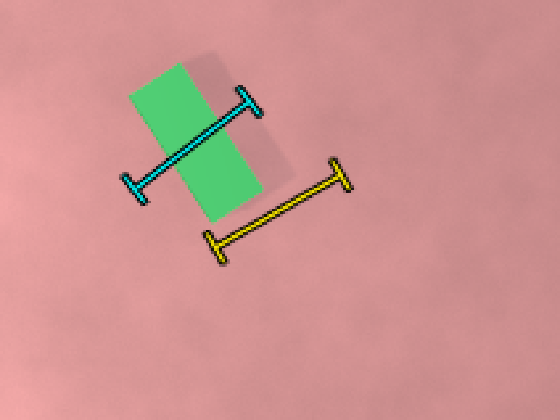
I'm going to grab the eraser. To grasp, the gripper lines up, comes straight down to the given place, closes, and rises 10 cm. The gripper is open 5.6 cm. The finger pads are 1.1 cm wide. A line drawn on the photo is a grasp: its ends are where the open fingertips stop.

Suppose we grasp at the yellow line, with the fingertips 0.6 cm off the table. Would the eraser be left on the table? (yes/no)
yes
